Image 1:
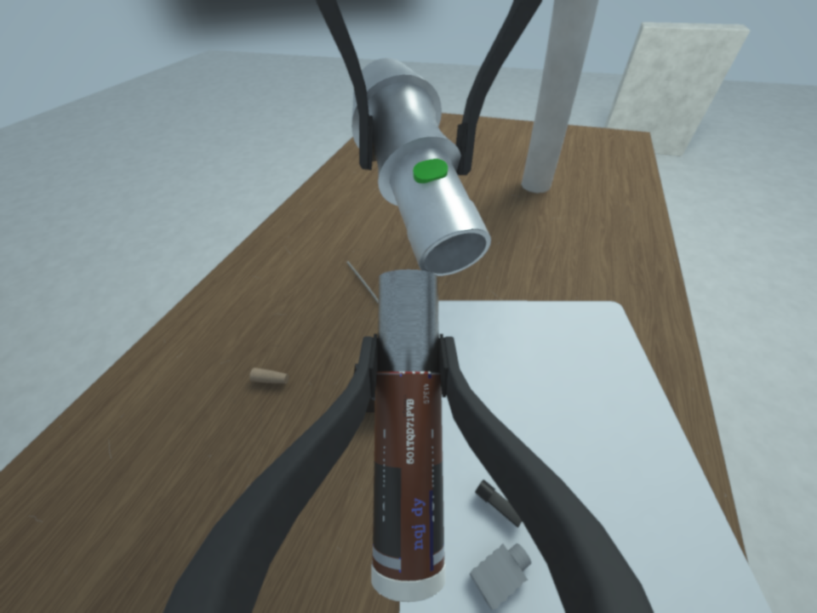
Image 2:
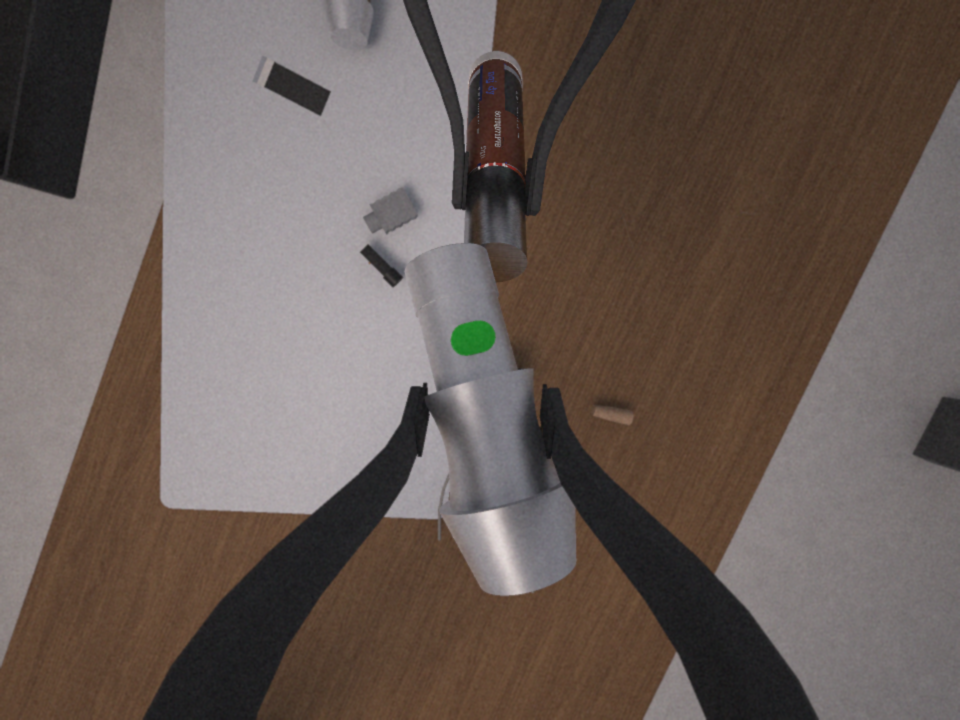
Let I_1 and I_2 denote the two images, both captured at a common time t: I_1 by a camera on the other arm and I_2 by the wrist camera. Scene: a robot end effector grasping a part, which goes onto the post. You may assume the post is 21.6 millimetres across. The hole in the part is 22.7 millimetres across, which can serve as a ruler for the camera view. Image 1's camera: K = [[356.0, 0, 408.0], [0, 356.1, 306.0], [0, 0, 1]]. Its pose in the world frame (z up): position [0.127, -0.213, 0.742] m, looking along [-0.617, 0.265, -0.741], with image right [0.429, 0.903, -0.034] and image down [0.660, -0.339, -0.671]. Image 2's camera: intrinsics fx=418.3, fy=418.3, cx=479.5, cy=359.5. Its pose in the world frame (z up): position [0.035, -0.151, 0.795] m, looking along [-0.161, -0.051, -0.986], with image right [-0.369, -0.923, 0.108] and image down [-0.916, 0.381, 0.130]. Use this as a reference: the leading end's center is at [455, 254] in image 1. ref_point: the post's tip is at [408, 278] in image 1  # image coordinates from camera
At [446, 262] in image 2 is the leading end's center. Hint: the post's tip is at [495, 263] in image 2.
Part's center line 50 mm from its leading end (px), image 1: [412, 156]
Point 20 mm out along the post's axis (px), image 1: [408, 226]
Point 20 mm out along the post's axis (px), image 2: [495, 315]
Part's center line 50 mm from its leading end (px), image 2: [487, 419]
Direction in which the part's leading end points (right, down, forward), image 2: [-0.26, -0.96, 0.13]
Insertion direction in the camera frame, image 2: [0.02, -0.91, 0.41]
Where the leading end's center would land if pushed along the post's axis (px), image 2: [447, 246]
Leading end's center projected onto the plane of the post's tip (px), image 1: [455, 272]

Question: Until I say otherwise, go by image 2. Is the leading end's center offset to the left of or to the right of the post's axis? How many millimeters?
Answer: Left, 15.8 mm

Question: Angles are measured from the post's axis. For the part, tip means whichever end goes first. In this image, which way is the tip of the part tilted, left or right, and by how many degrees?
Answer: Left, 16 degrees

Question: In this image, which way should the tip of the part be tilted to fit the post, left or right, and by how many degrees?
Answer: Right, 16 degrees

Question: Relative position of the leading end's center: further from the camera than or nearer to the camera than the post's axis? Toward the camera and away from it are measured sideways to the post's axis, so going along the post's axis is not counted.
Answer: Nearer

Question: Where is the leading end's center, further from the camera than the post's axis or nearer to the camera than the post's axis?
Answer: Nearer

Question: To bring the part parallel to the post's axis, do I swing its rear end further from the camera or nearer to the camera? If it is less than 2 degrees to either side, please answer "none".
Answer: Nearer

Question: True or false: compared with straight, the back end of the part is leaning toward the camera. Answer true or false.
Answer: false

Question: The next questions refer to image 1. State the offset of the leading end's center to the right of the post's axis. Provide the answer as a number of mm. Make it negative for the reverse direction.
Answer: 16.7
